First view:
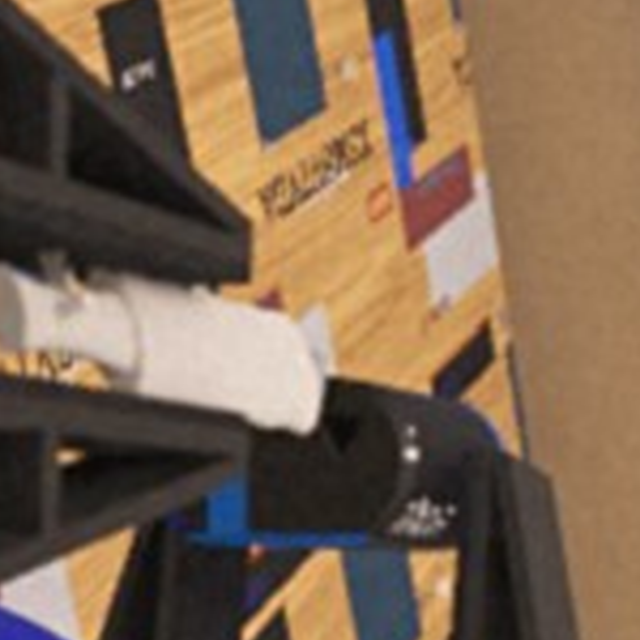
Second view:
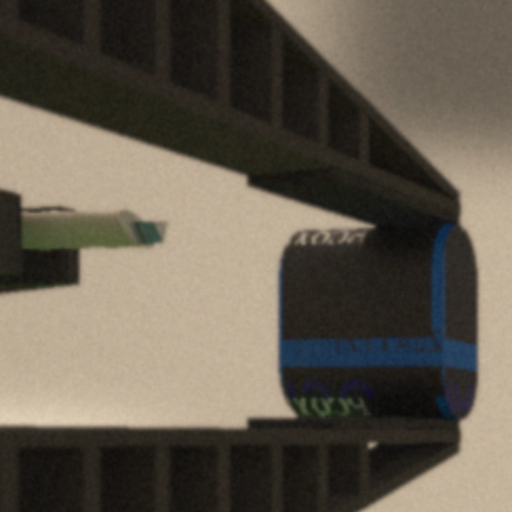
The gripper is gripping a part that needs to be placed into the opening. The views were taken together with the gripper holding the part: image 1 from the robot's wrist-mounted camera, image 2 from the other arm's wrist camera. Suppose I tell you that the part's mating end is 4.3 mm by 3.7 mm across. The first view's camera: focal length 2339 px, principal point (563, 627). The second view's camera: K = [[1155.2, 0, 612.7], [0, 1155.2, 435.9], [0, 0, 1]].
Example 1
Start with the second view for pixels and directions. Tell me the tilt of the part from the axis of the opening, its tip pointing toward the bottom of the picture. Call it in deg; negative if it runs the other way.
1
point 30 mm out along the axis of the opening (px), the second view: (139, 287)
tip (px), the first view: (312, 377)
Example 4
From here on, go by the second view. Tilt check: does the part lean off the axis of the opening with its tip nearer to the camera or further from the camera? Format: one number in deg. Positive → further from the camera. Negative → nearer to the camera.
0
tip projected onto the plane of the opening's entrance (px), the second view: (316, 222)
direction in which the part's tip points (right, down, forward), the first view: [0.31, -0.01, 0.95]
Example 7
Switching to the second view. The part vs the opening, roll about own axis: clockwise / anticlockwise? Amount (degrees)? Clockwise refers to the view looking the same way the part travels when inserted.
anticlockwise, 19°
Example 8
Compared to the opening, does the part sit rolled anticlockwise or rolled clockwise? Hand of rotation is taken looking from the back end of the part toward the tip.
anticlockwise
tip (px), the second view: (162, 228)
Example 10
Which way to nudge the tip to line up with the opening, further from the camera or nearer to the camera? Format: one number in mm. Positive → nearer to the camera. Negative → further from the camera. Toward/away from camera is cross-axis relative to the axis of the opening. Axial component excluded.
4
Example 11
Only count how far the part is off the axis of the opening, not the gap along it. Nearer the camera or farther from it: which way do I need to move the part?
Nearer the camera.
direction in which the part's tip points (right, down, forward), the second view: [0.98, 0.02, -0.20]
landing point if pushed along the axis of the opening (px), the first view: (436, 403)
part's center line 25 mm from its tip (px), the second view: (29, 231)
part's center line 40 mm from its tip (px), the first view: (70, 324)
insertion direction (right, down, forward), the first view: [0.33, -0.01, 0.94]
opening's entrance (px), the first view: (340, 430)
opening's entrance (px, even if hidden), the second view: (309, 283)
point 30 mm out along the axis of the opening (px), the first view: (192, 405)
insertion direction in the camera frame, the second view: [0.98, 0.00, -0.20]
